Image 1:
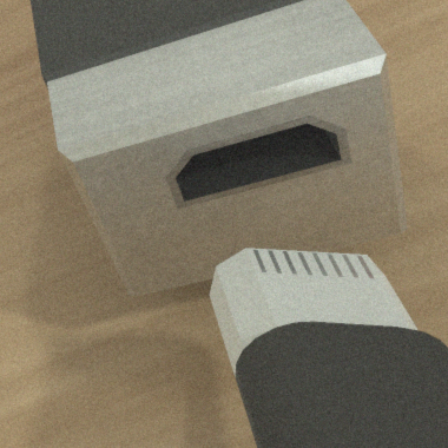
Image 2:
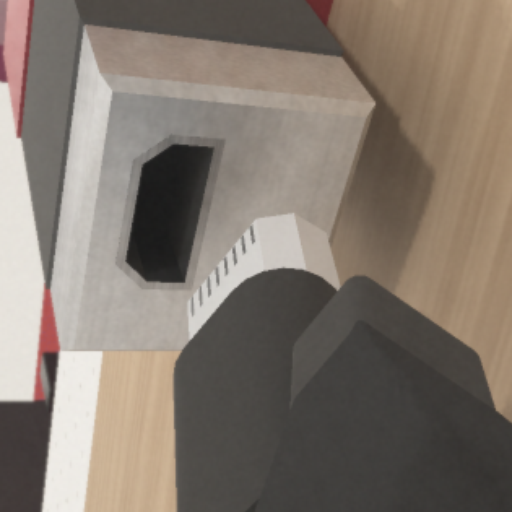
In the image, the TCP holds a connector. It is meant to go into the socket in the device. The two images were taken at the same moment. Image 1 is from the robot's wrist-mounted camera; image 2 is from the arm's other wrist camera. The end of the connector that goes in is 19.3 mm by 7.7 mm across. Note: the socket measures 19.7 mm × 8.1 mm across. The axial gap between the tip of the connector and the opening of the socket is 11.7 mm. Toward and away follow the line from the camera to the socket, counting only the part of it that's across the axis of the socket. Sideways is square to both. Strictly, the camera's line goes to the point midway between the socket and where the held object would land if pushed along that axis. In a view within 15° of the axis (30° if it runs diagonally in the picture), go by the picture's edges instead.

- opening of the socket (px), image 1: [255, 160]
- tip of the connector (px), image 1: [298, 274]
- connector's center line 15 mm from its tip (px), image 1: [349, 385]
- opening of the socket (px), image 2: [166, 216]
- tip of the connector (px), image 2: [248, 275]
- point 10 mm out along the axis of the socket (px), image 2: [183, 263]
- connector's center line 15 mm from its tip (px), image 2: [259, 357]
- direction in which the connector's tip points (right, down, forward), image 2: [-0.13, -0.59, 0.80]
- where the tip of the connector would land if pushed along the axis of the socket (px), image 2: [224, 220]
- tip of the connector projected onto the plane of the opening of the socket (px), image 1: [264, 197]
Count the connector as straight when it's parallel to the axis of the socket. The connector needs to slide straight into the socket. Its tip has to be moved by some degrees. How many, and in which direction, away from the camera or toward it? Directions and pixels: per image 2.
5.1 degrees, toward the camera.
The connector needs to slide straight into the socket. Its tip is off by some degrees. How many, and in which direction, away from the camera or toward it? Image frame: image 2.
5.1 degrees, away from the camera.
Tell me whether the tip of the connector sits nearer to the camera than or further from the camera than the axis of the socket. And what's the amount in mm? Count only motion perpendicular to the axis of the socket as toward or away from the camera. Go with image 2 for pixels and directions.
3.6 mm further
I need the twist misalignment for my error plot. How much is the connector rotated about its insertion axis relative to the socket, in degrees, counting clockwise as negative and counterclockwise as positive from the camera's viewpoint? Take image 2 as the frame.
-23.7°
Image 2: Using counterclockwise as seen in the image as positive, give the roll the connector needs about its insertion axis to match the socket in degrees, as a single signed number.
23.7
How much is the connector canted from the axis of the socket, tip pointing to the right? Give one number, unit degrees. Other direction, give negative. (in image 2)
8.7
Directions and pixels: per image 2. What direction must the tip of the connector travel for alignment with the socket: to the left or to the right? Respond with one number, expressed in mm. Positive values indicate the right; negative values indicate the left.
-6.5
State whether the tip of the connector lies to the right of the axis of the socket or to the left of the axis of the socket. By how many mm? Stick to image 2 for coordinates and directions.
6.5 mm right
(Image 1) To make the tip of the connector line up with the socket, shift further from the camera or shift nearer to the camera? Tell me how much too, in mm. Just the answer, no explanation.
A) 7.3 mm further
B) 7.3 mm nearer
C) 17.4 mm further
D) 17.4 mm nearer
B
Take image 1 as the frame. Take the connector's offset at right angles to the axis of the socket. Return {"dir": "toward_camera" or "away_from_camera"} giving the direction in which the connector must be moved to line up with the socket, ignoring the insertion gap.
{"dir": "toward_camera"}
